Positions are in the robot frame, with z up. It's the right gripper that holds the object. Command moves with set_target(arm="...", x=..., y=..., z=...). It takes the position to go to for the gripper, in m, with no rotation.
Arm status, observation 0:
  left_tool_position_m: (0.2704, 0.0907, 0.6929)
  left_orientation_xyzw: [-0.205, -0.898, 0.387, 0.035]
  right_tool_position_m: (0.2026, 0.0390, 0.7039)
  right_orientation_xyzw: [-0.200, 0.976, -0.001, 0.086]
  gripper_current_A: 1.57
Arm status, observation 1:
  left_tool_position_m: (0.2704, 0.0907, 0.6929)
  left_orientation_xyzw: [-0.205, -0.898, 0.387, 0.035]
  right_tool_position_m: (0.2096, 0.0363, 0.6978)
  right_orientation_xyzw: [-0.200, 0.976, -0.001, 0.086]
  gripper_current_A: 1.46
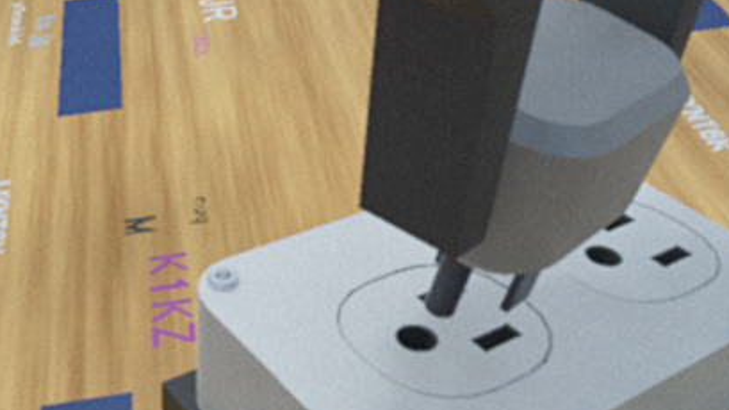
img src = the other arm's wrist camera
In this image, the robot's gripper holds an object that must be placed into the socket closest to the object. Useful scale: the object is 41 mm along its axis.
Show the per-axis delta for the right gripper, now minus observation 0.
(0.0070, -0.0027, -0.0061)

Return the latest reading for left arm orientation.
[-0.205, -0.898, 0.387, 0.035]
